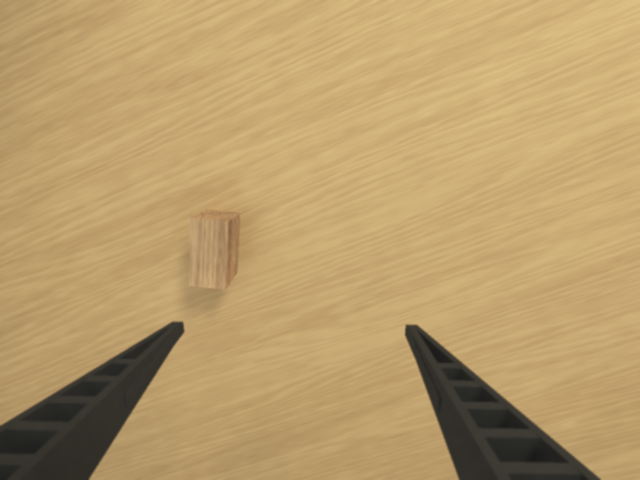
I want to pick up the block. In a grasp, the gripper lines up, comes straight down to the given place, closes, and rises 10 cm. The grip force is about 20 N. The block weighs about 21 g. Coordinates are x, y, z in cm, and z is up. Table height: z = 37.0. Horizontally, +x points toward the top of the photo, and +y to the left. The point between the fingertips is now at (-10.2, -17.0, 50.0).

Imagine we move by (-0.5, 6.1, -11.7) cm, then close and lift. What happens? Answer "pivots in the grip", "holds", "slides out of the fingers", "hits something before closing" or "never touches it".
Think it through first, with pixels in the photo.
Open fingertips: (167, 245) and (277, 246)
Their height above the table: 1.3 cm
Way in: clear.
The fingers overlap it by 1.8 cm from their tips.
Width at the pads: 2.4 cm
Once gripped, the pads press on it about 5° from head-on.
Weight: about 21 g
Center of mass: (215, 247), 0.1 cm horizontally from the middle of where it's gripped
The pads can hold that.
Answer: holds

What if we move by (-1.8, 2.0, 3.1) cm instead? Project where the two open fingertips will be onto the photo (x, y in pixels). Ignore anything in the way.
(71, 443) and (353, 447)

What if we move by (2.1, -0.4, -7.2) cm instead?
(241, 223) and (383, 224)

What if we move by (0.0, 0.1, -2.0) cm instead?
(200, 301) and (390, 303)

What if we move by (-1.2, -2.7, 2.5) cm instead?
(247, 412) and (518, 416)

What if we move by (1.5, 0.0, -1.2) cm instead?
(192, 274) and (400, 276)

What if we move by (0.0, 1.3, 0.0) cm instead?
(147, 326) and (367, 329)

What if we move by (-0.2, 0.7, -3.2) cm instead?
(197, 292) and (371, 294)

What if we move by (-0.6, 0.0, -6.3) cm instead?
(233, 275) and (376, 277)
